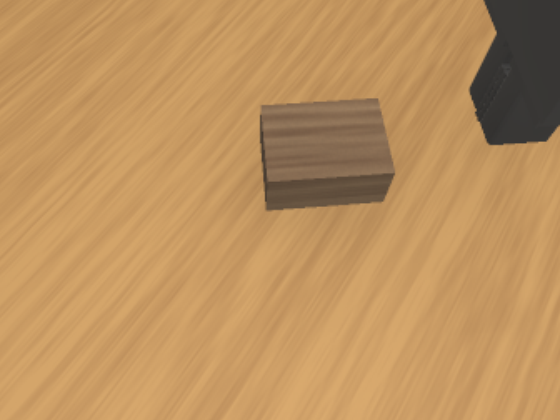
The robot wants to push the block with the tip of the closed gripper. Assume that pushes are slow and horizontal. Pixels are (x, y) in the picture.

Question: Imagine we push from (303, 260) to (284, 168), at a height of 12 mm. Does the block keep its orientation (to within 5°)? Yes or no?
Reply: No
